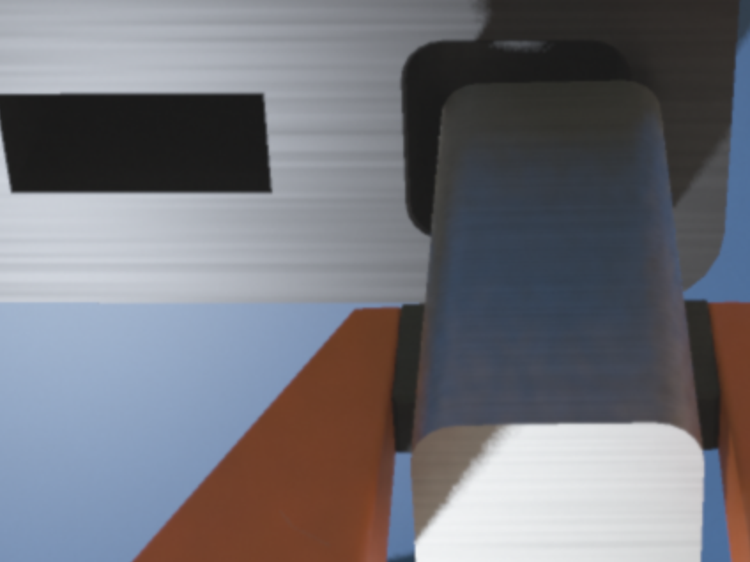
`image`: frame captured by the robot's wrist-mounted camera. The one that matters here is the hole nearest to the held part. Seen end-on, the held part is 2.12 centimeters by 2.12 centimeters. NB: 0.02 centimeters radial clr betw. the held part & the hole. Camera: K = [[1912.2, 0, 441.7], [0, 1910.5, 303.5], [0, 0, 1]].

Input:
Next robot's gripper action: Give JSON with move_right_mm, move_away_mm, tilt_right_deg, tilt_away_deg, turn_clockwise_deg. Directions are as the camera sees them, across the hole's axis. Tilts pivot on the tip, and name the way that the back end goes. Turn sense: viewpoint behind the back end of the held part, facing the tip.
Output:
{"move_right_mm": -3.5, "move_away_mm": -2.4, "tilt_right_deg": 0, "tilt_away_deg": 0, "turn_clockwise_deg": 1}
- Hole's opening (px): (516, 143)
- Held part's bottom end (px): (551, 179)
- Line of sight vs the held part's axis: 29°
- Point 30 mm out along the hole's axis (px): (513, 305)
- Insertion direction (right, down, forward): [0.04, -0.54, 0.84]
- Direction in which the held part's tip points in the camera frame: [0.04, -0.54, 0.84]
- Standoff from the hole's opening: 3.1 mm
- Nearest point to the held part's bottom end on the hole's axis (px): (515, 158)
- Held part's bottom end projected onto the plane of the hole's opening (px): (551, 164)
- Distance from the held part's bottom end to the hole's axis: 4.3 mm
